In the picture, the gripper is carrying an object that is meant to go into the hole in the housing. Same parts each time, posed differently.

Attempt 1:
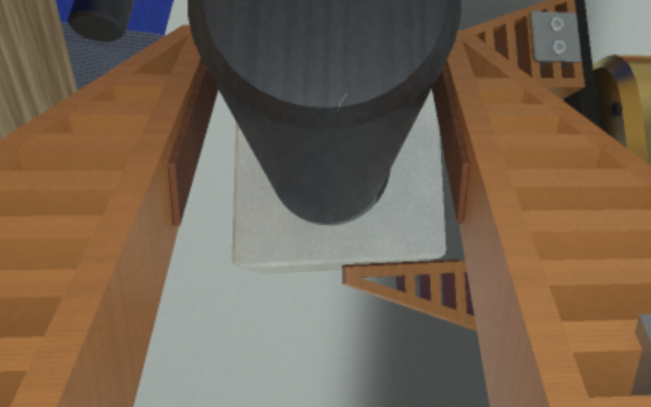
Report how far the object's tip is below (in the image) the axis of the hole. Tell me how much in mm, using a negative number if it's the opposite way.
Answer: 0.6

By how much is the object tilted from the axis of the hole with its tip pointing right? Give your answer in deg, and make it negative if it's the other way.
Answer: 0

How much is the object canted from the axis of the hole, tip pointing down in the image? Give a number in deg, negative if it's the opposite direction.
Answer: 0

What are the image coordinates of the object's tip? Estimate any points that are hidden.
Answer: (328, 165)

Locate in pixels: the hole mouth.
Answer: (330, 163)

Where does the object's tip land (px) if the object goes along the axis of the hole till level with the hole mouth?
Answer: (328, 165)

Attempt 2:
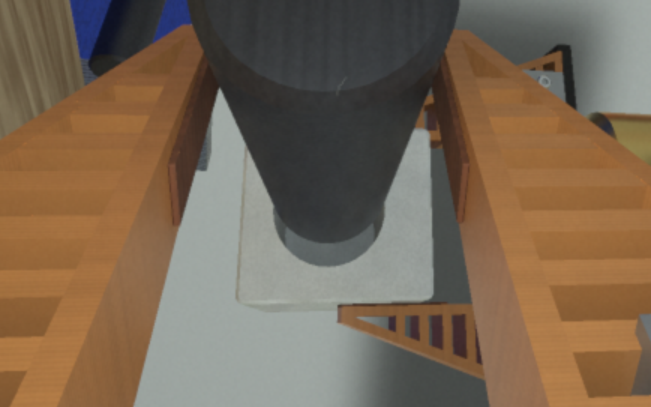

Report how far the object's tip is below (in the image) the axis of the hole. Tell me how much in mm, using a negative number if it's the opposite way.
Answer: -3.0

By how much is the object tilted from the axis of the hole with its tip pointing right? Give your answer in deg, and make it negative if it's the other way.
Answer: 0

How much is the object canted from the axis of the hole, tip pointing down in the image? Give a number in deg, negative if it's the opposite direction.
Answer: 0

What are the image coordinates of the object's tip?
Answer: (329, 184)

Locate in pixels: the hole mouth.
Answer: (329, 208)

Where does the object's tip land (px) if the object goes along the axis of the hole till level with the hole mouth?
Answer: (330, 198)

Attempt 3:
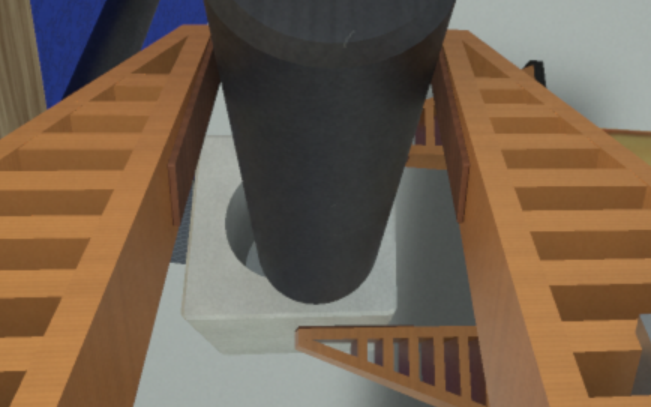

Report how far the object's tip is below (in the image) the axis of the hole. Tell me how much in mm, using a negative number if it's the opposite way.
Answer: 9.6

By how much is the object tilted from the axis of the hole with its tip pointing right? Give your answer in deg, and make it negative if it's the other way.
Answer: -1

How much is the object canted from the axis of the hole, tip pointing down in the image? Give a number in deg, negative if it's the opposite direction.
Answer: 2

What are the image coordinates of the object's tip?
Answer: (318, 243)

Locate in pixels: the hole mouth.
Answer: (285, 218)

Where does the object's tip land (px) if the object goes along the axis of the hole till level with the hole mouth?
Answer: (318, 253)

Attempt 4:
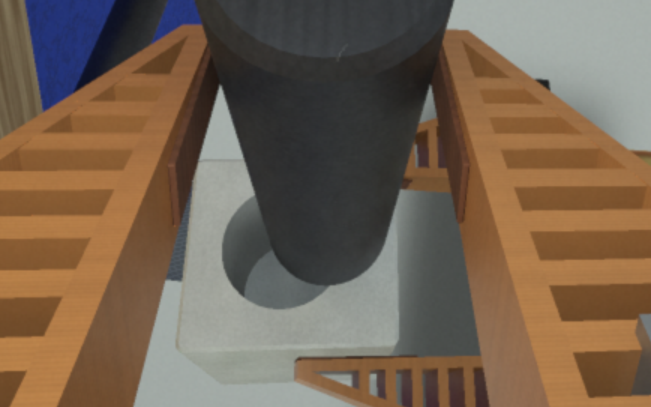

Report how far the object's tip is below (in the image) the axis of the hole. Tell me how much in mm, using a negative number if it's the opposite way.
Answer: -3.4

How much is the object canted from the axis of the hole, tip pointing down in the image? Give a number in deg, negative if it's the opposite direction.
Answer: -2

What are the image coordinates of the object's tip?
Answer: (328, 225)

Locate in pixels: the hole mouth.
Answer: (284, 245)

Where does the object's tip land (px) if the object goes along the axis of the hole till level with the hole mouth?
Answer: (328, 234)

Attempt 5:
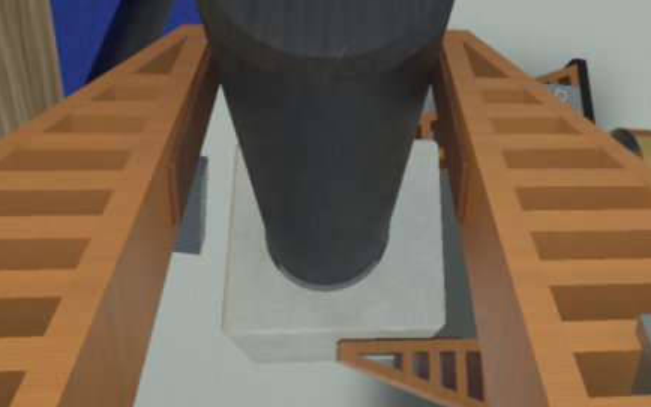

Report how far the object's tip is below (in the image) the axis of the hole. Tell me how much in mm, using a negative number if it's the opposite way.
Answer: 0.0

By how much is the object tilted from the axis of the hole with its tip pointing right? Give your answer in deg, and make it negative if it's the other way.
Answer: 0

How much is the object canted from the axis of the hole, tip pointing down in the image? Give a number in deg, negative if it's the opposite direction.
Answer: 0

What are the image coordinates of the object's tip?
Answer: (327, 225)

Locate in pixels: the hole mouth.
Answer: (327, 227)

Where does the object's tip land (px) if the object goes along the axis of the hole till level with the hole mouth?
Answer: (327, 227)

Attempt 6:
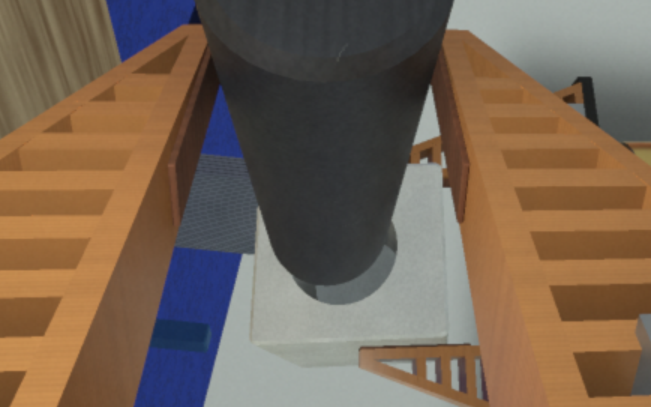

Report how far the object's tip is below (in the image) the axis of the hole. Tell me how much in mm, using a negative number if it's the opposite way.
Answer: 0.4

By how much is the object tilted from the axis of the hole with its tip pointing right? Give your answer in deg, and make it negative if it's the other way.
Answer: -7

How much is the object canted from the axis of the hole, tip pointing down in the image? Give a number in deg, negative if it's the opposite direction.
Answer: 0

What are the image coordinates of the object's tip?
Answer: (328, 225)

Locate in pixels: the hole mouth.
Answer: (341, 246)

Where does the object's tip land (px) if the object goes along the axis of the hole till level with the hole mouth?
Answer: (340, 247)

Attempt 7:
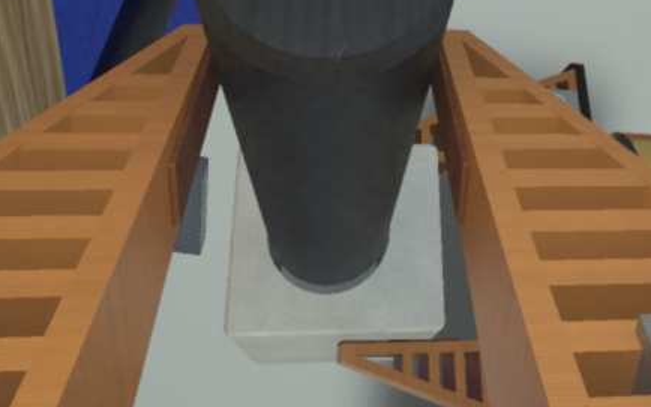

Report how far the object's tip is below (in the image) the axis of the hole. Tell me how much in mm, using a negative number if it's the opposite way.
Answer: 0.0

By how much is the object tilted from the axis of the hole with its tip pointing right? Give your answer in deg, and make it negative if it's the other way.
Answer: 0

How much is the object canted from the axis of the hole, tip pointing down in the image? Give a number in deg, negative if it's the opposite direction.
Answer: 0

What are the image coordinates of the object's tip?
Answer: (328, 225)

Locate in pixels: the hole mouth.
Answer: (328, 230)

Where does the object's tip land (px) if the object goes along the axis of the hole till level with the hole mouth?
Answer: (328, 230)

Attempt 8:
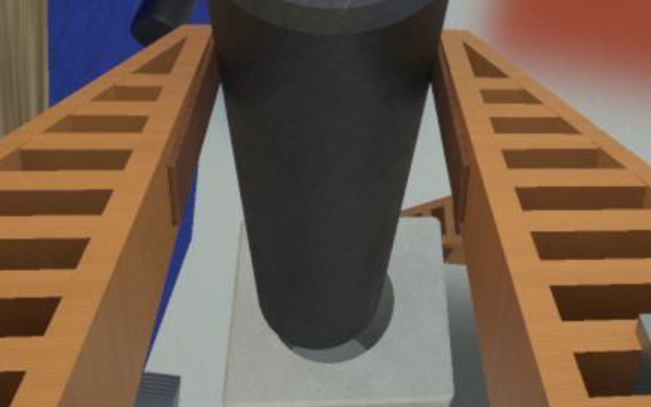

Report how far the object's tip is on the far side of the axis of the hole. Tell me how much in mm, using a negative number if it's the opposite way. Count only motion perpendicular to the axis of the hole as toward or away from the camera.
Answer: -1.5

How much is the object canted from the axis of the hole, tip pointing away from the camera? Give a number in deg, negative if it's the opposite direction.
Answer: 6

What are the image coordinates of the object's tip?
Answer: (320, 287)

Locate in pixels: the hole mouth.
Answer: (332, 299)

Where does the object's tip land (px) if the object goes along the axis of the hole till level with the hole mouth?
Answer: (320, 304)
